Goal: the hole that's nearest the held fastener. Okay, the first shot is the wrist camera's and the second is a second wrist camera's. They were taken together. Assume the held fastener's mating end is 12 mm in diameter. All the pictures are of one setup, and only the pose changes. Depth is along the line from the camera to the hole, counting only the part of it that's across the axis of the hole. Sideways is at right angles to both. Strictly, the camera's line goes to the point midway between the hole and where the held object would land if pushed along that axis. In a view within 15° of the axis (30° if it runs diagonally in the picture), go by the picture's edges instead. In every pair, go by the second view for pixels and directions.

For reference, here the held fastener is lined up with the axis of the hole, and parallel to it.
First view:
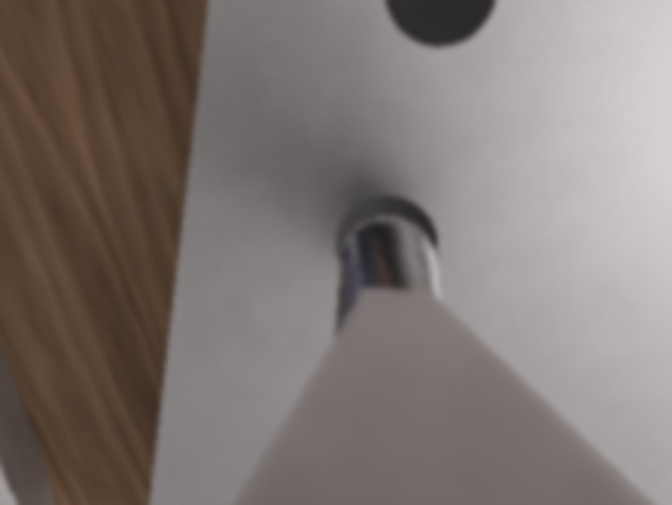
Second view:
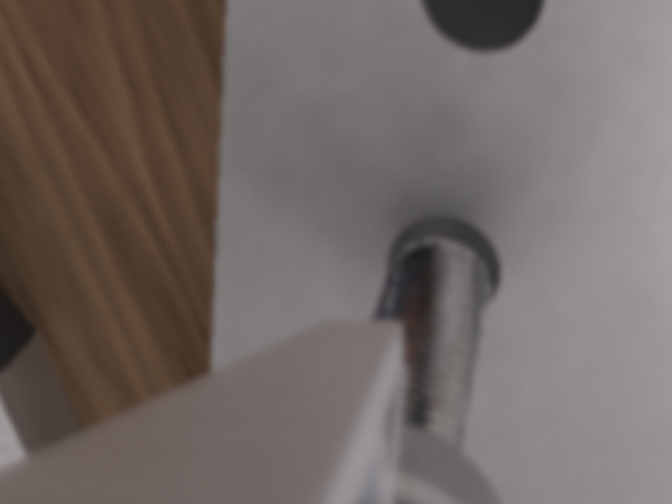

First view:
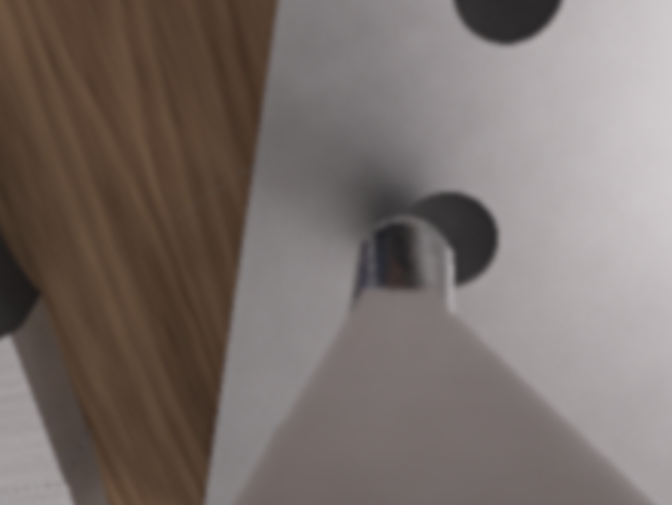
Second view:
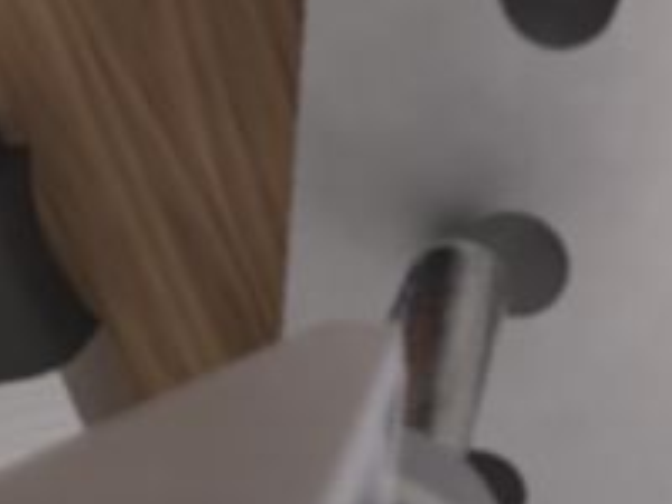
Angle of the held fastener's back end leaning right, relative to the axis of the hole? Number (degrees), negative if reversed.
-1.6

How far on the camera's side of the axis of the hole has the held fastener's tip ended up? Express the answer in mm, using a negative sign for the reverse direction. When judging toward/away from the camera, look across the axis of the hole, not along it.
-1.6

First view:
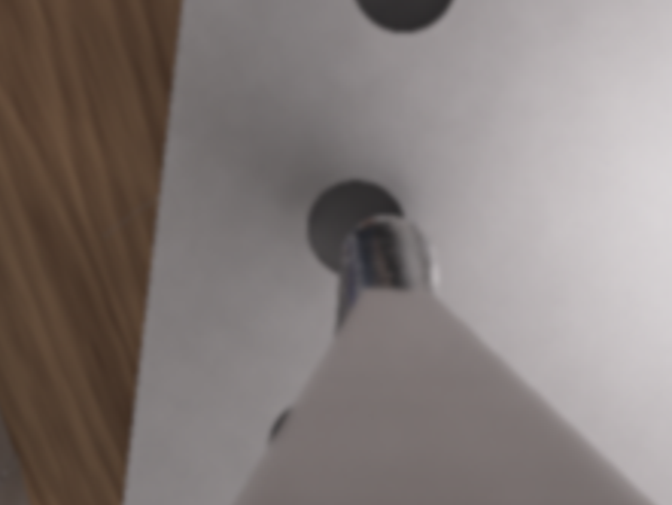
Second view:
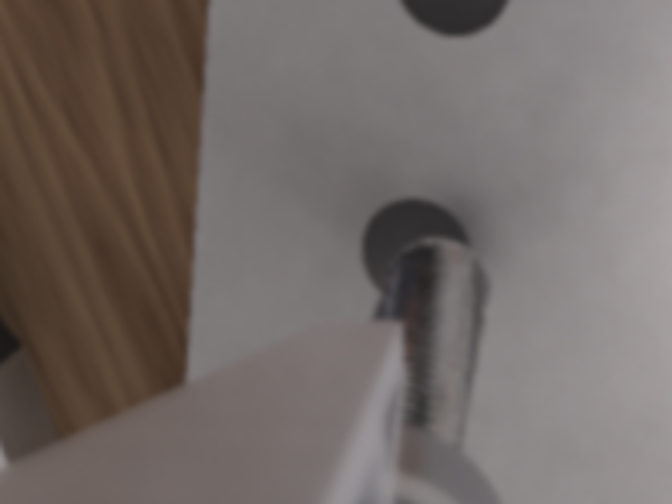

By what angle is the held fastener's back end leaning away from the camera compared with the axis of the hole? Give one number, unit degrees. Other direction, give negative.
5.4

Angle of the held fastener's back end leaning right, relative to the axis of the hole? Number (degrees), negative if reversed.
2.3

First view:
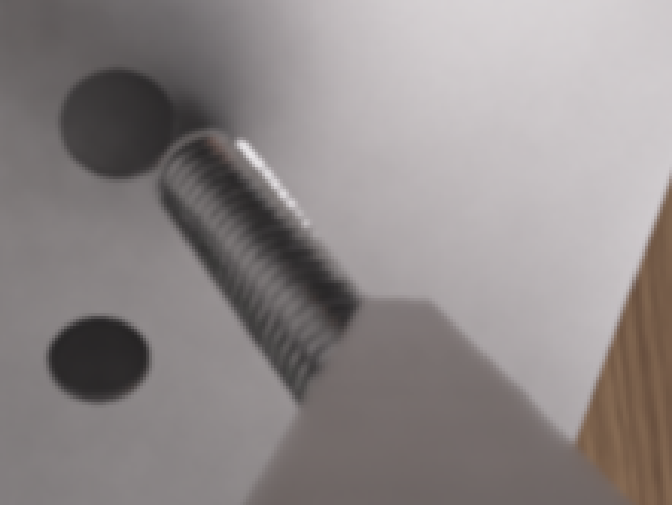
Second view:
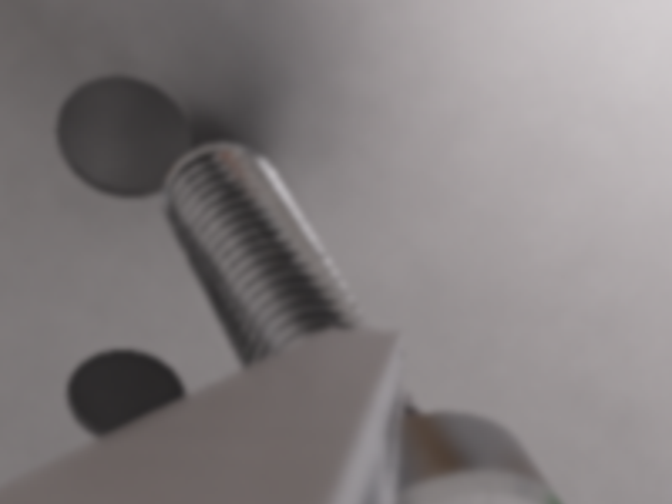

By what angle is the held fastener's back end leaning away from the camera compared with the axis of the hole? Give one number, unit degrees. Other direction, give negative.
4.1

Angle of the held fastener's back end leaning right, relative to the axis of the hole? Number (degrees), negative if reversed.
15.5

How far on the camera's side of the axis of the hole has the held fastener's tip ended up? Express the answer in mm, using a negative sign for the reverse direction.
-2.8

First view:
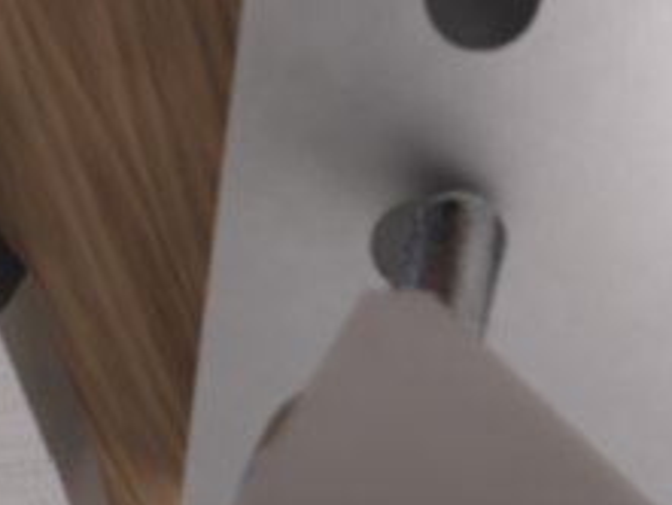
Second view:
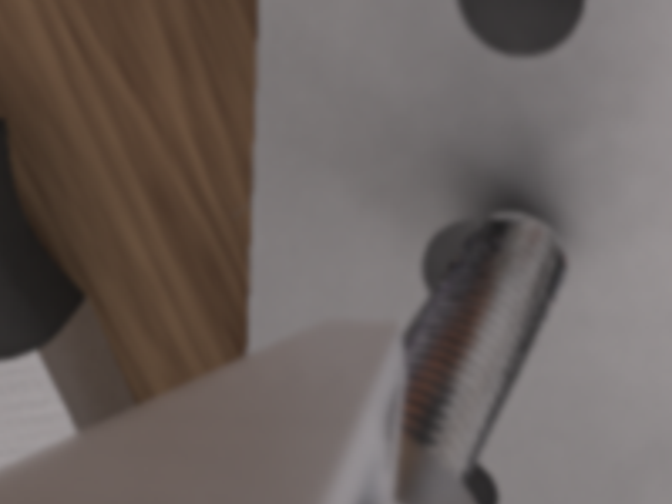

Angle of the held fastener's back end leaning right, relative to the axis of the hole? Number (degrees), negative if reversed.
-7.2

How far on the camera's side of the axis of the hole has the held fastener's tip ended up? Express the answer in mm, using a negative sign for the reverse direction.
4.1

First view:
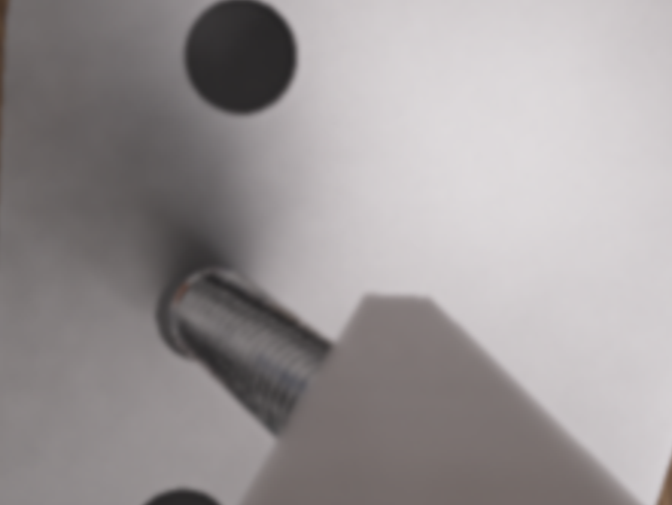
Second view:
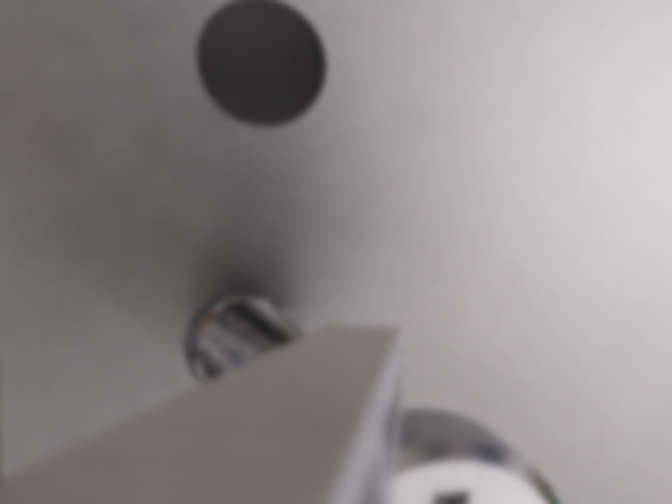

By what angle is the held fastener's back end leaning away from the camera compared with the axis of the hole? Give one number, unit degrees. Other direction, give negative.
-4.1

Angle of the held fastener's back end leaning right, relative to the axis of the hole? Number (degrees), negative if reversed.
13.2

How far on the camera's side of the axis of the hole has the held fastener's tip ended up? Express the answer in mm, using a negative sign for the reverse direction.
1.6
